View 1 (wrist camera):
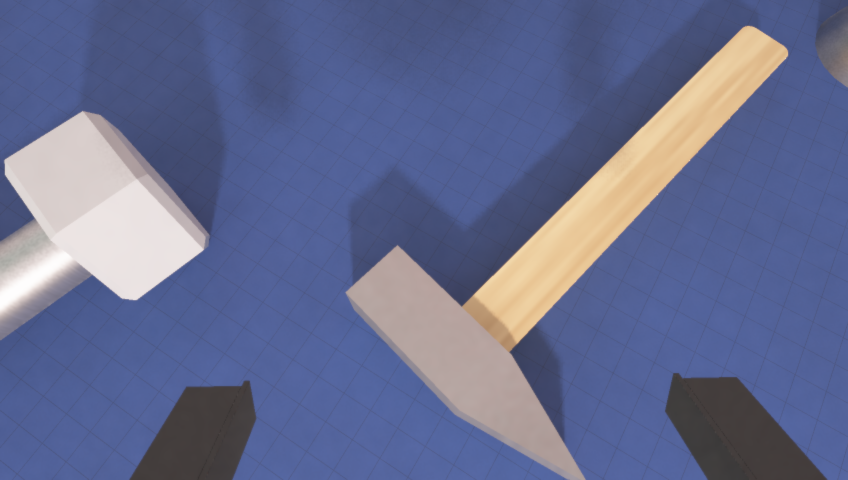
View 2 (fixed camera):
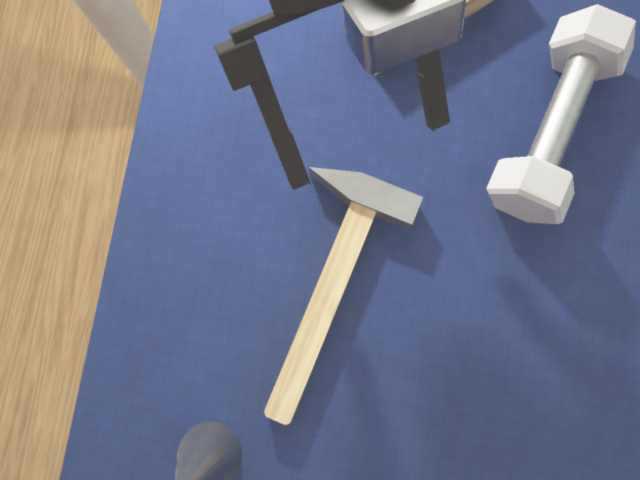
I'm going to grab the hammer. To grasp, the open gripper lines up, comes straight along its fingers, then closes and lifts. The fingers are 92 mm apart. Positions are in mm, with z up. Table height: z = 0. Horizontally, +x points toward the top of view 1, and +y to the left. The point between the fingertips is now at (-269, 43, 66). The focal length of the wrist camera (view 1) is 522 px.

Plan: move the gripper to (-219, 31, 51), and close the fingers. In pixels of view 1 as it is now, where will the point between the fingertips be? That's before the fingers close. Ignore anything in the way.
(496, 217)

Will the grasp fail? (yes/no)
yes

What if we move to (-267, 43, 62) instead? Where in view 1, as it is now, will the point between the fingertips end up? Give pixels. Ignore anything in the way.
(460, 391)

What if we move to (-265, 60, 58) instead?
(387, 383)

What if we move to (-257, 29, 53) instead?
(512, 351)
